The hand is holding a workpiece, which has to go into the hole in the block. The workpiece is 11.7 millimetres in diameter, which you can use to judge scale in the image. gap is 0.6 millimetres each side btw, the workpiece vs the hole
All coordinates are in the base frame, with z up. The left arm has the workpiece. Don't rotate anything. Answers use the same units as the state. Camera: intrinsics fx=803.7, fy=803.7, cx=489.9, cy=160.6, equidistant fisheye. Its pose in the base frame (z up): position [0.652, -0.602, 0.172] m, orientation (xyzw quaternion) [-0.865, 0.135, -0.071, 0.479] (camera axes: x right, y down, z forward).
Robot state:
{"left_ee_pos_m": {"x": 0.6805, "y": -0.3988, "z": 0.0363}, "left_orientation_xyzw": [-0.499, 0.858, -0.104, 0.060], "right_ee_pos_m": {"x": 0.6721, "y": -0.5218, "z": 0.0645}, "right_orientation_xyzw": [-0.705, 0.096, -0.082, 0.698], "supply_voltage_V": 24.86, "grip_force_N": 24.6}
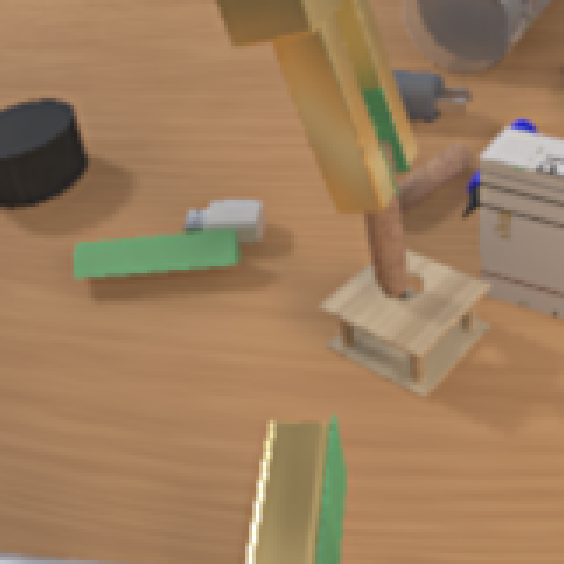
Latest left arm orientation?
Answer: [-0.499, 0.858, -0.104, 0.060]
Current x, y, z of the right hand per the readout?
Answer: {"x": 0.6721, "y": -0.5218, "z": 0.0645}
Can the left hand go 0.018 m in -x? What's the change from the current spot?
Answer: {"x": -0.0180, "y": 0.0000, "z": 0.0000}
